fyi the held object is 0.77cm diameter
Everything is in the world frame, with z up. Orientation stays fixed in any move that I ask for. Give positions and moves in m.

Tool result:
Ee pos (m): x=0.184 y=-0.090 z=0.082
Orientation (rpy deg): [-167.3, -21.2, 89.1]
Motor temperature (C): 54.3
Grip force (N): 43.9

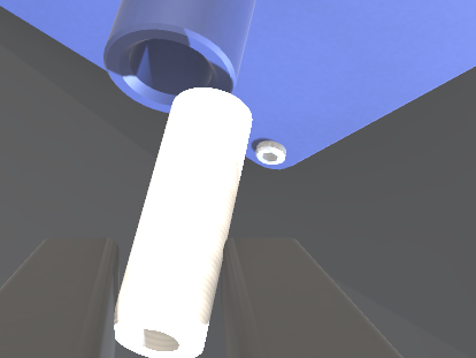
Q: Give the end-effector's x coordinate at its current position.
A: 0.184 m
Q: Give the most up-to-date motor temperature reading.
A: 54.3 C
